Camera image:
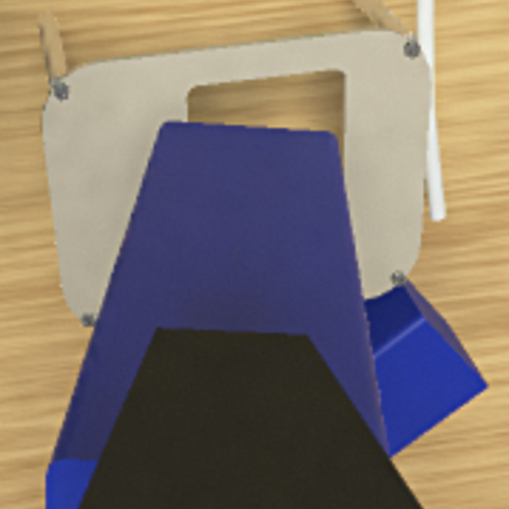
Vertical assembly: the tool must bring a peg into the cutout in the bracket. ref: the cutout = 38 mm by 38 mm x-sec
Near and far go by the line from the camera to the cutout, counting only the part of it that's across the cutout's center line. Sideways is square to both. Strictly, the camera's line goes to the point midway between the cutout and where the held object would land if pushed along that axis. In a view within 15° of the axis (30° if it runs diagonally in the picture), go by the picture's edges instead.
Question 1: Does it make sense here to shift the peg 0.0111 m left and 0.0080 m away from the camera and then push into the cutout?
Not yet. That move goes the wrong way. Tilt the peg's tail end 9° right and 13° away from the camera, pivoting on its tip. Roll it 7° counterclockwise, as seen from its tail end. Shift the peg 0.0111 m right and 0.0080 m away from the camera. Then guide it straight in.
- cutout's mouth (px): [267, 152]
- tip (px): [241, 211]
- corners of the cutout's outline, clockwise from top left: [186, 87], [346, 67], [342, 212], [193, 231]
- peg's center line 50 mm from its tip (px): [234, 306]
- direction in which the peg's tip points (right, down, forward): [0.11, -0.43, 0.89]
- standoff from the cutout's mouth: 0.0341 m
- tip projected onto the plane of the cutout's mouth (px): [213, 146]
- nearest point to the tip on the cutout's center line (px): [301, 216]
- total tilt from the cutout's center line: 15°
